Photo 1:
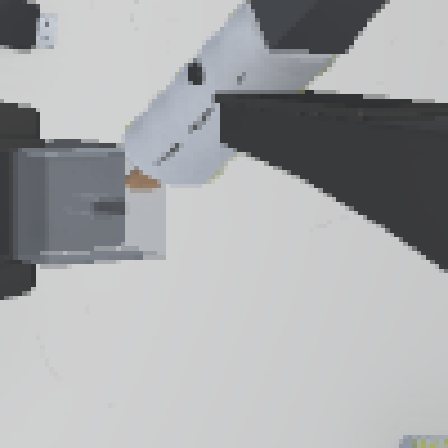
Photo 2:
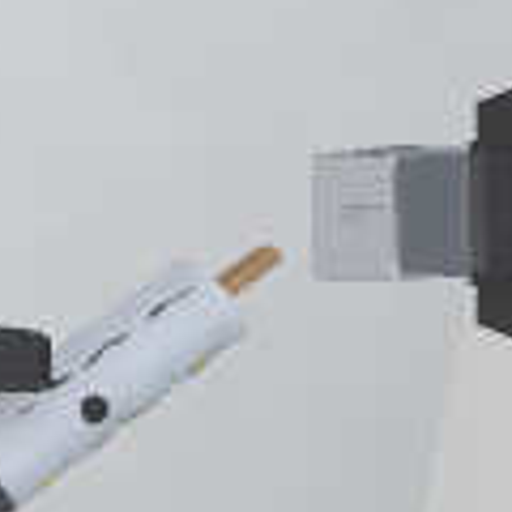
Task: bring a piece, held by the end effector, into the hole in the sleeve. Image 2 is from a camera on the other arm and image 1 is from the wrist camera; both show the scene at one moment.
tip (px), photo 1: [142, 183]
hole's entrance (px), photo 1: [110, 208]
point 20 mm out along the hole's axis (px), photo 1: [211, 227]
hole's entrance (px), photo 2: [349, 214]
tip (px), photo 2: [270, 252]
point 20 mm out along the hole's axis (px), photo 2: [138, 214]
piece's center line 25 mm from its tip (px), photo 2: [23, 436]
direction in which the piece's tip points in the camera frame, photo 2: [0.69, -0.55, 0.47]
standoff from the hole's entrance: 8.5 mm
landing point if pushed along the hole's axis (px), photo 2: [356, 251]
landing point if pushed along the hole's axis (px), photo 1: [101, 177]
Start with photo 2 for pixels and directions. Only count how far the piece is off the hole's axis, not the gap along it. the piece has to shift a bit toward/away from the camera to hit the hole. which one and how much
away, 1.1 mm
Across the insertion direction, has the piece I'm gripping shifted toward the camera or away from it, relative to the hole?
It has shifted toward the camera.
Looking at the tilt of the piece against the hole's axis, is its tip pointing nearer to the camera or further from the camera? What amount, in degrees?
nearer, 4.1°
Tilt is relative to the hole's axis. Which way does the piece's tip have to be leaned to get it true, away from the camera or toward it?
Away
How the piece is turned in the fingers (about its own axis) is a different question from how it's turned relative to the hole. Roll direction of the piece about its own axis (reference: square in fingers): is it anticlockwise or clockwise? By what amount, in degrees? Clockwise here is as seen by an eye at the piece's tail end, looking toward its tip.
Can't tell exactly from this view: somewhere between 28.0° clockwise and 2.0° anticlockwise. I'd look again from closer, or from another side.
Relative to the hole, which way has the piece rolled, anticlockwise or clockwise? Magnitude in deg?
Unclear from this view: somewhere between 24.0° clockwise and 6.0° anticlockwise. I'd look again from closer, or from another side.
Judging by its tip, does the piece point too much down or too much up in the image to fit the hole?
up
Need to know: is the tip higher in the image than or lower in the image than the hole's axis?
lower
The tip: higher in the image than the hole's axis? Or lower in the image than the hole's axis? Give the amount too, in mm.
lower, 3.3 mm
